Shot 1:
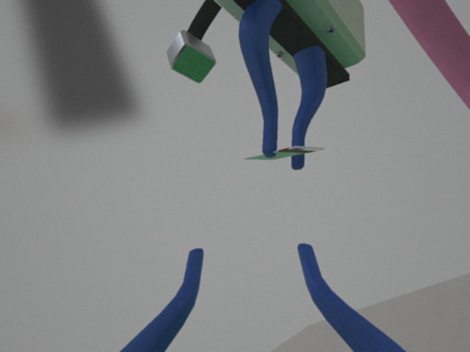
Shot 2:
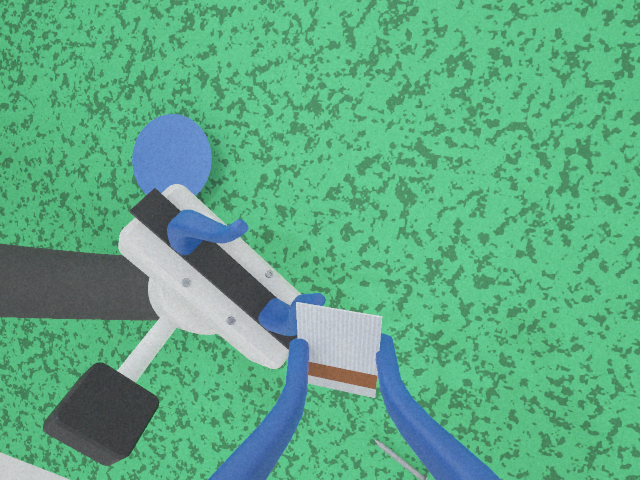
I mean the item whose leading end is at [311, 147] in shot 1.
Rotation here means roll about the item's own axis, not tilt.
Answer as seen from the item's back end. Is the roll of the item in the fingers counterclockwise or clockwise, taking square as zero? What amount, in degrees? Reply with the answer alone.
clockwise, 15°

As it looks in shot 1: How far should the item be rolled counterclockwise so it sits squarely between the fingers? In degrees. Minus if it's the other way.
-15
